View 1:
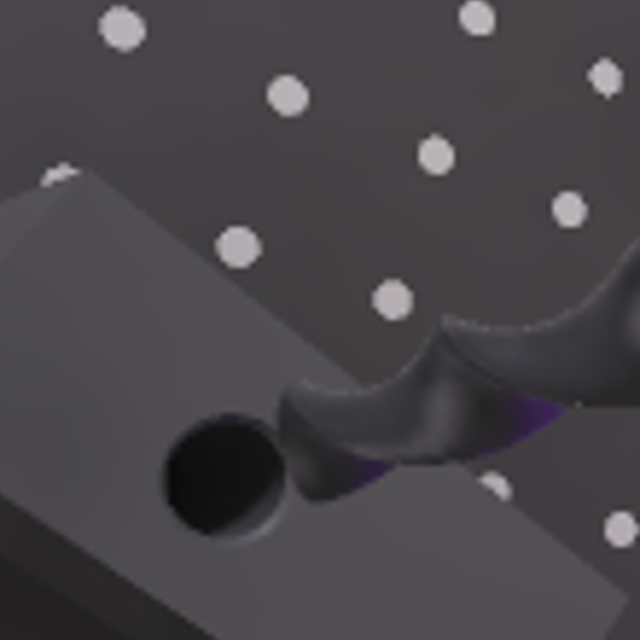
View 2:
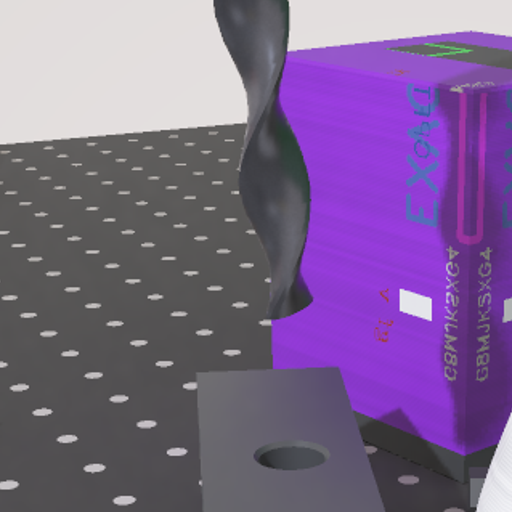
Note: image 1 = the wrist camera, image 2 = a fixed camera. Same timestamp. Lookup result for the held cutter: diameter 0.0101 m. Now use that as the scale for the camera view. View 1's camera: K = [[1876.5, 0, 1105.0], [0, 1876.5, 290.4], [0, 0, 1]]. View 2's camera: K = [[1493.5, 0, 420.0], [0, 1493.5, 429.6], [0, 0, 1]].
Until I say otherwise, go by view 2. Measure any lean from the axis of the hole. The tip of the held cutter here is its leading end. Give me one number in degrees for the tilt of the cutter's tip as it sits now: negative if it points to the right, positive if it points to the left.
-6°
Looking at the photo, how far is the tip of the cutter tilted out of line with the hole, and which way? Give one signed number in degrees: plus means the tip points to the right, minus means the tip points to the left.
6°
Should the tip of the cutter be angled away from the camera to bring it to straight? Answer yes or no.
no
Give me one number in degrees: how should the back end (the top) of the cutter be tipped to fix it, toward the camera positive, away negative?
-4°
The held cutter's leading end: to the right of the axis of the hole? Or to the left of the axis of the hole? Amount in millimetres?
right, 0.2 mm
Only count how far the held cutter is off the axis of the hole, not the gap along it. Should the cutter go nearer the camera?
No
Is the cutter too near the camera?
Yes
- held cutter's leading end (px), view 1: (307,441)
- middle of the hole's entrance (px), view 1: (230,480)
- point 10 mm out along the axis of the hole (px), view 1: (274,478)
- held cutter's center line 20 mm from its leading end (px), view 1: (425,400)
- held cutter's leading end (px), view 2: (289,307)
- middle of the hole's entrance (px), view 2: (291,454)
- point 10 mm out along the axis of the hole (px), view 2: (290,394)
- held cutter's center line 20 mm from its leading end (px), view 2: (273,176)
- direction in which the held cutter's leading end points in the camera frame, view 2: [0.08, 0.89, 0.44]
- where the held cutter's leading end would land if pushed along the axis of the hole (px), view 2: (293,466)
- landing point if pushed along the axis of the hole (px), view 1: (190,449)
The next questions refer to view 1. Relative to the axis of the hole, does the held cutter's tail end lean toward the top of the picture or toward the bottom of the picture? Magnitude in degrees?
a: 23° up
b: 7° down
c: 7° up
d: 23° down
c
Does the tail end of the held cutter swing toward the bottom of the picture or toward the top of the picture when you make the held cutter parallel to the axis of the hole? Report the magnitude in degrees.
down, 7°
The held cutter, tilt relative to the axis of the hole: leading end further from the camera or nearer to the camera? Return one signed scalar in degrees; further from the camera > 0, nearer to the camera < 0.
-1
